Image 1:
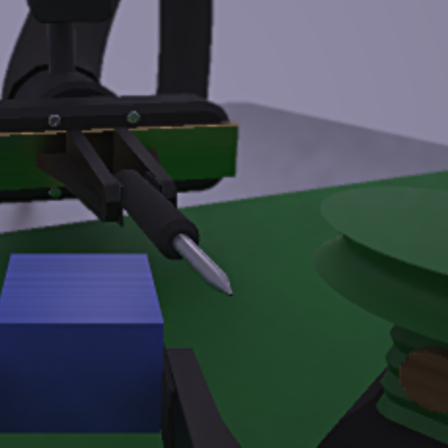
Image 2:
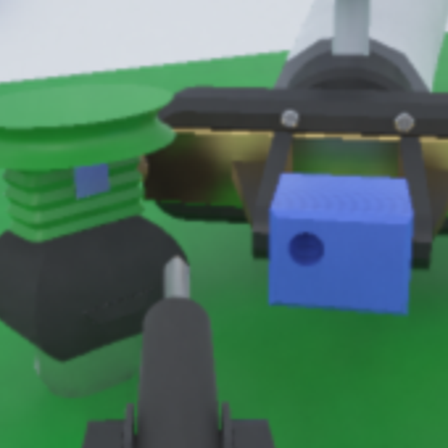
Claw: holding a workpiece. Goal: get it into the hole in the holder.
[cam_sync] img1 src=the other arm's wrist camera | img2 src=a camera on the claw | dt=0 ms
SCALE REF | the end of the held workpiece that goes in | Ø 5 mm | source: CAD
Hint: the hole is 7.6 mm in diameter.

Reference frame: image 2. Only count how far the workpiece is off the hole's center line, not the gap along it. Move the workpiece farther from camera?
No
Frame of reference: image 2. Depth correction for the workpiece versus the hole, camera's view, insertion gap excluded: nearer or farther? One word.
nearer
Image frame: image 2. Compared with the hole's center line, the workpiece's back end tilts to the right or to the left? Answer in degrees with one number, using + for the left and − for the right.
-11
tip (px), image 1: [231, 294]
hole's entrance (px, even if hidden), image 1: [109, 286]
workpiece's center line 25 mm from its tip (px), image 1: [191, 252]
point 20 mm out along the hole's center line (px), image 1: [106, 250]
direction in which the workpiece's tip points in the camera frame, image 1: [0.20, 0.24, -0.95]
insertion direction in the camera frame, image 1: [0.00, 0.26, -0.97]
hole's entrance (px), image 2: [306, 249]
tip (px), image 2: [176, 258]
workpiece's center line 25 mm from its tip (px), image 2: [177, 306]
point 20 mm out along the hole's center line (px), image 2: [300, 284]
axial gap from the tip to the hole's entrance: 2 mm
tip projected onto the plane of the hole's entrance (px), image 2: [178, 254]
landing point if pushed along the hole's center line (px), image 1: [233, 299]
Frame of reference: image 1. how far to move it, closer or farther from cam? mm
closer, 11 mm
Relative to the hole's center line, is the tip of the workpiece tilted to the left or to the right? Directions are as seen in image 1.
right
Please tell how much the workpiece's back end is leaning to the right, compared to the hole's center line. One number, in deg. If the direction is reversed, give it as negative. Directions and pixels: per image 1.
-11
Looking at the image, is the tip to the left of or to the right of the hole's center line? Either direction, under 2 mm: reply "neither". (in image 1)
right
